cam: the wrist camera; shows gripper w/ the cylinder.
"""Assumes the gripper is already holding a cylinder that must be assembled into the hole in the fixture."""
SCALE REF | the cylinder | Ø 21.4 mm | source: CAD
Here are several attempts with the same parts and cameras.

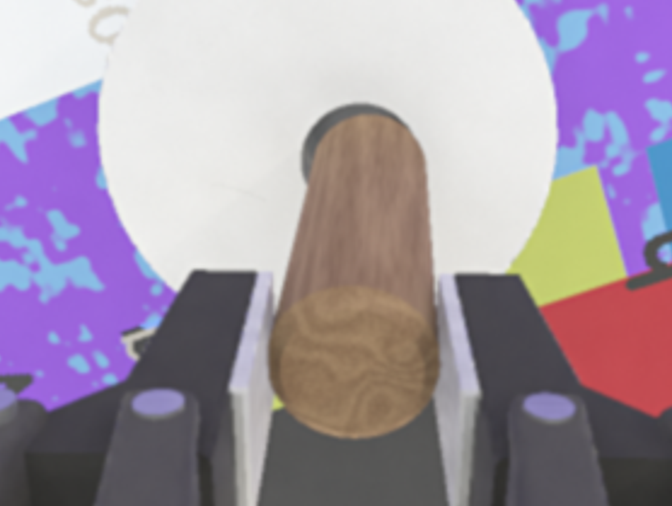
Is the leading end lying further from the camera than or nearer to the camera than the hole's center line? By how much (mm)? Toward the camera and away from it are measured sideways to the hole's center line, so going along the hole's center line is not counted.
0 mm
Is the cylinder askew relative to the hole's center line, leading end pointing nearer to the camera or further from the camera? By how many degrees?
0.1° nearer
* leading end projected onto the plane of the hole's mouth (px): (370, 162)

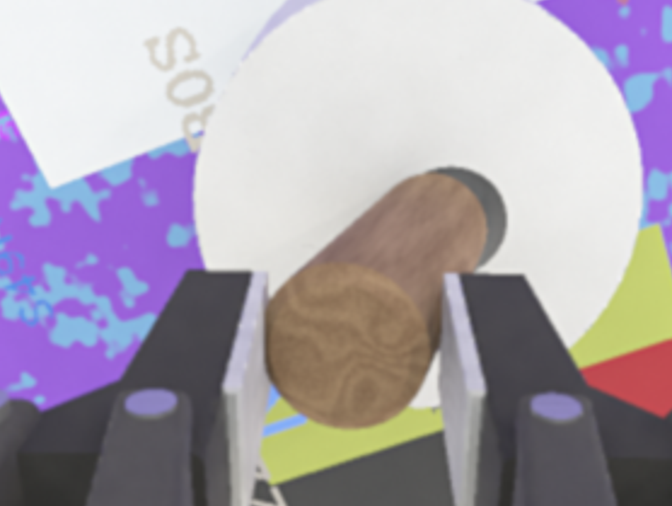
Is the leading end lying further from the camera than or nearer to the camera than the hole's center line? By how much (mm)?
1 mm nearer
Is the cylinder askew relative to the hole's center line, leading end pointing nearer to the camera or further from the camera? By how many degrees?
10.3° further
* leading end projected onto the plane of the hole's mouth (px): (430, 222)

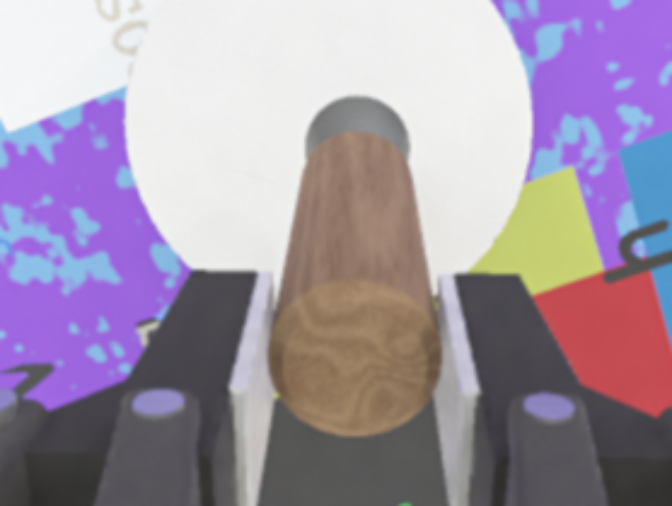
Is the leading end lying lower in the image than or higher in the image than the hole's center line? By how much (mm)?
0 mm
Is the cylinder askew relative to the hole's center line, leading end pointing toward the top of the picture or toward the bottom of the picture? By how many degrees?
0.0°
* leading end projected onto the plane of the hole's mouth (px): (357, 148)

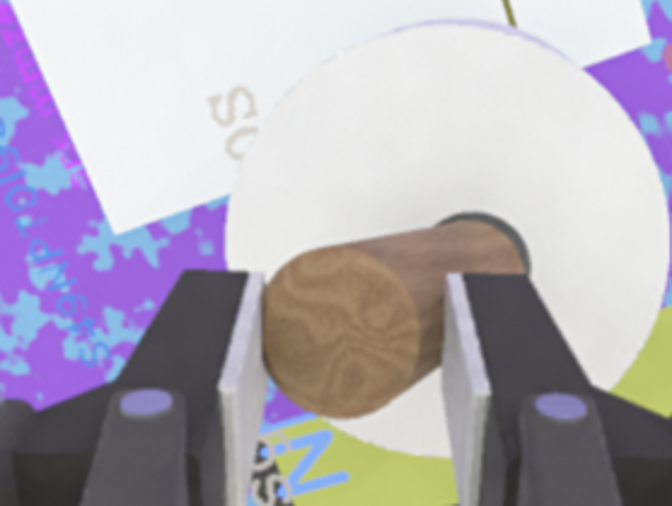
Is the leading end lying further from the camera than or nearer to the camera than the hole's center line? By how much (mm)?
1 mm further
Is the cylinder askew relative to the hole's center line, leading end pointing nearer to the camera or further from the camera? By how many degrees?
9.4° further
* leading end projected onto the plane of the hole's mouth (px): (471, 271)

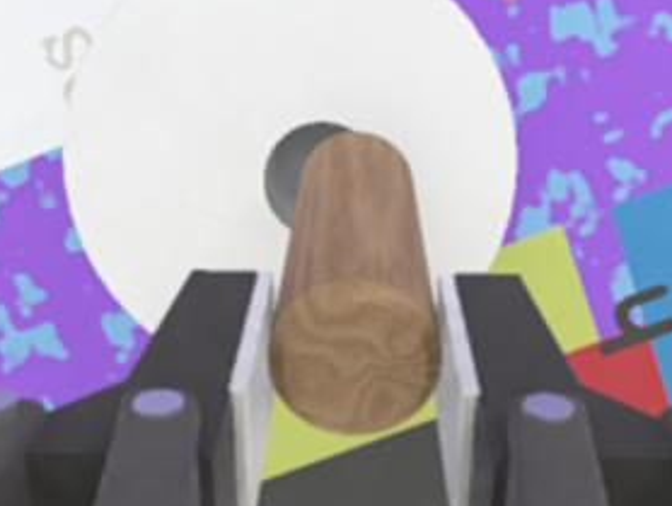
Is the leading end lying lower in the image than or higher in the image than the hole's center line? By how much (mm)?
0 mm
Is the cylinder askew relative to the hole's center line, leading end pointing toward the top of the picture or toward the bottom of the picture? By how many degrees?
8.1° up
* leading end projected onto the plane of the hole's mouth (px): (356, 182)

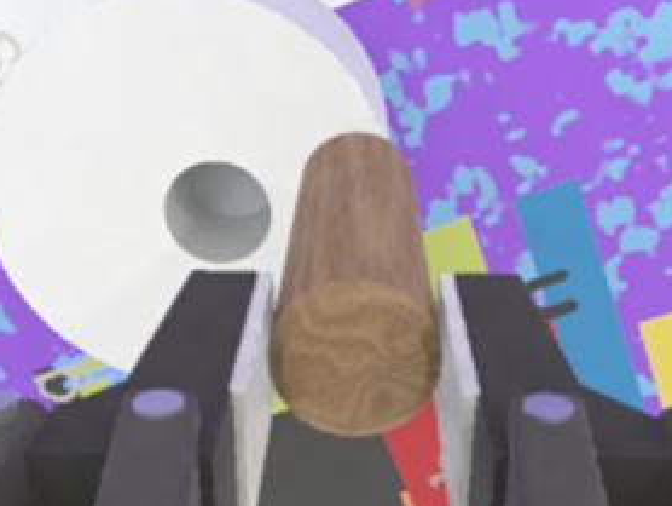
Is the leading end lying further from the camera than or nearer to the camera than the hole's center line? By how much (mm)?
19 mm nearer
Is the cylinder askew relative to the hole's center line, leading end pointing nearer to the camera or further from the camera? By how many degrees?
0.0°
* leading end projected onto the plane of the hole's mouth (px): (357, 159)
